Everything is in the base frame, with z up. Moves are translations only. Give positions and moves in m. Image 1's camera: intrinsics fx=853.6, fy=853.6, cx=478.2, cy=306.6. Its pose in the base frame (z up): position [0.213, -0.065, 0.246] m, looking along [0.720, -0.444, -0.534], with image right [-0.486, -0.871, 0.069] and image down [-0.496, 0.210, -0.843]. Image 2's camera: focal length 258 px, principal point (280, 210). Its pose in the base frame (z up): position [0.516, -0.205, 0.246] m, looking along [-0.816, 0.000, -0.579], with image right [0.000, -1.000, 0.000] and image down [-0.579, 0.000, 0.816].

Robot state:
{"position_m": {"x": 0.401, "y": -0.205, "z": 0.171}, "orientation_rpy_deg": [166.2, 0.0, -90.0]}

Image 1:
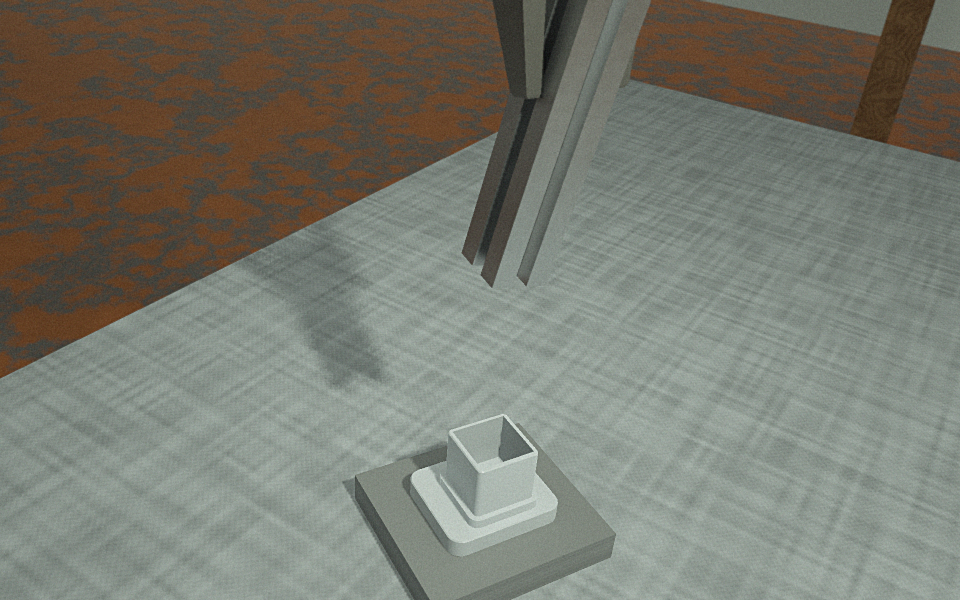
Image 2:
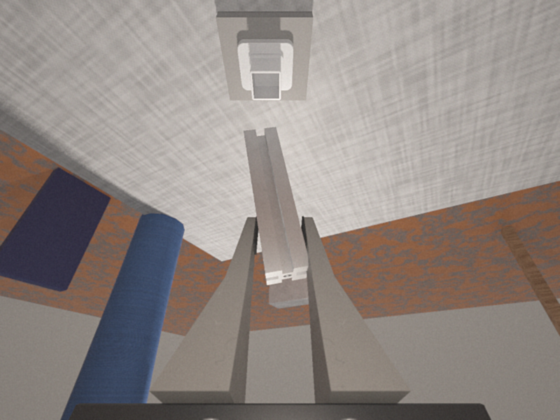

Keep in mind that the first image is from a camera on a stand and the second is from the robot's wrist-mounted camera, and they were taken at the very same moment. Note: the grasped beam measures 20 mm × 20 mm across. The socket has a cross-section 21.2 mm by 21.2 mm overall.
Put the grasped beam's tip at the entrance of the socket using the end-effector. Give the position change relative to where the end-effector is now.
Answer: {"x": -0.003, "y": -0.001, "z": -0.069}
